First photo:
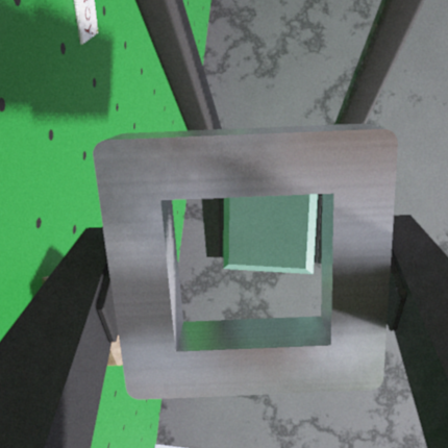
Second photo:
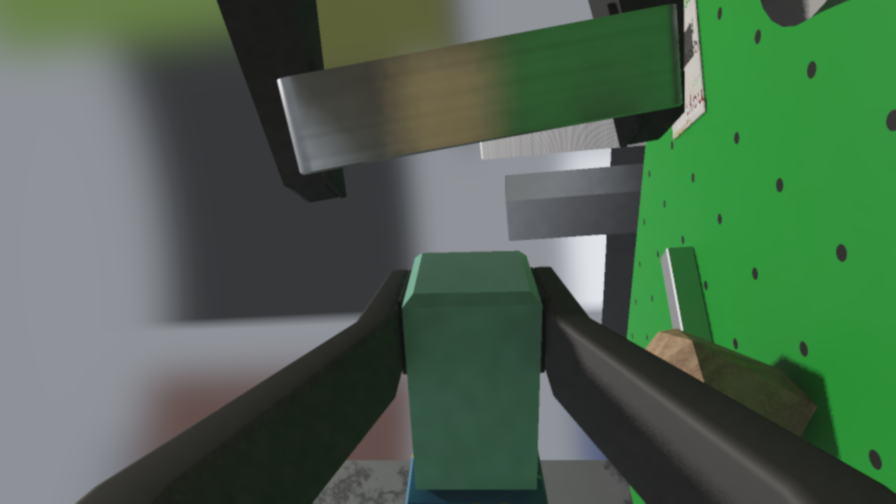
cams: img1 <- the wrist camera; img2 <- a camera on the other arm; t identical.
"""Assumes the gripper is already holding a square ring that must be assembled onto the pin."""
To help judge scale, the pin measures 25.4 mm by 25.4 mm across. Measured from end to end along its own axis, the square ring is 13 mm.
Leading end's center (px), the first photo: [249, 254]
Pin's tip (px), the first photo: [268, 228]
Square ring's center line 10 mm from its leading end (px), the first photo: [250, 271]
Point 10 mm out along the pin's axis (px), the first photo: [264, 236]
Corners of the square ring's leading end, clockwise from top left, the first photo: [110, 133], [378, 122], [367, 356], [140, 365]
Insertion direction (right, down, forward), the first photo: [0.13, -0.22, 0.97]
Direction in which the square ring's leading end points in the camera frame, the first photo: [-0.01, -0.31, 0.95]
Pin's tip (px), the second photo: [470, 270]
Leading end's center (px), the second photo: [477, 135]
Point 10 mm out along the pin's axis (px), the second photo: [469, 223]
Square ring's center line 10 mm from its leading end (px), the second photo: [468, 80]
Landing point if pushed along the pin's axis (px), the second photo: [479, 269]
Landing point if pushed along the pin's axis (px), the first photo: [262, 229]
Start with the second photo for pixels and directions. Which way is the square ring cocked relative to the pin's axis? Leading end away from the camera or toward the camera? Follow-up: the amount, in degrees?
Toward, 5°
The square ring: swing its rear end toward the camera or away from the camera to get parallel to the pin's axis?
Toward
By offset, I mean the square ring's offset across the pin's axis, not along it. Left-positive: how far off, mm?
-1.7 mm
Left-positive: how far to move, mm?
1.7 mm
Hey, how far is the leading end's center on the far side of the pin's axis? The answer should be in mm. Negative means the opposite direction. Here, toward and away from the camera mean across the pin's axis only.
0.5
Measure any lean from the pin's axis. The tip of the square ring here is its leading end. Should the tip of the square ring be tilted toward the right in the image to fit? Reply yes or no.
no
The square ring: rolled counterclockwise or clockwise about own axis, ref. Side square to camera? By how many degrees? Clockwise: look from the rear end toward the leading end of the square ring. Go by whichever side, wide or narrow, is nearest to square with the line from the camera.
Counterclockwise, 4°
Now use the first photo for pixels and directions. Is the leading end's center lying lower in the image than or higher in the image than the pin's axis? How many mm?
Lower, 0.4 mm
